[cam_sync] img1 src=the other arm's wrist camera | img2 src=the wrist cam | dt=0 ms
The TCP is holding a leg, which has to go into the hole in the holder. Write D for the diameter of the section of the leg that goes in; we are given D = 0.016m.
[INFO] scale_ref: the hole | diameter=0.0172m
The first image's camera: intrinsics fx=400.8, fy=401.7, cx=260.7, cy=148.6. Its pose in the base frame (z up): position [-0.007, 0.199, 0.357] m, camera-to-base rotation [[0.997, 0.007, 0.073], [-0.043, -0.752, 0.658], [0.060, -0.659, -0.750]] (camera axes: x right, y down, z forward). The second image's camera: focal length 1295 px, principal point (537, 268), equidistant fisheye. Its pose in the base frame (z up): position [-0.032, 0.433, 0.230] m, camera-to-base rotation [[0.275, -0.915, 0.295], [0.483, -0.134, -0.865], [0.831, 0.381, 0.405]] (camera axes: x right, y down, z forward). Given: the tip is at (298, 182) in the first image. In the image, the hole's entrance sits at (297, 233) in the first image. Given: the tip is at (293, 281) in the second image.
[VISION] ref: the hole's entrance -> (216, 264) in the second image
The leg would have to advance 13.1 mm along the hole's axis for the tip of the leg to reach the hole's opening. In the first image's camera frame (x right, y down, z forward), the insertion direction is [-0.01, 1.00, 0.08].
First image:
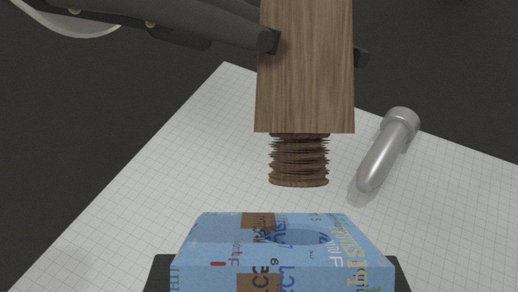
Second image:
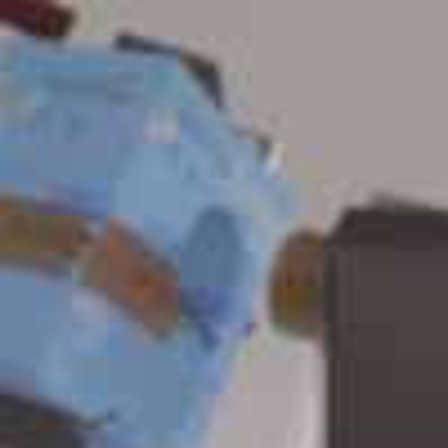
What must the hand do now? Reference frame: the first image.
It's lined up and straight, so push it straight in.
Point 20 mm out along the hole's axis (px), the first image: (298, 155)
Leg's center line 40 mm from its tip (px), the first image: (301, 21)
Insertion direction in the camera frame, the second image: [-0.93, -0.18, 0.31]
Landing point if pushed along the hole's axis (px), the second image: (216, 265)
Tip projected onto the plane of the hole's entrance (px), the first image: (297, 233)
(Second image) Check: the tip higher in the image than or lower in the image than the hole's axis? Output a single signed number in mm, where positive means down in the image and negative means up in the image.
0.0
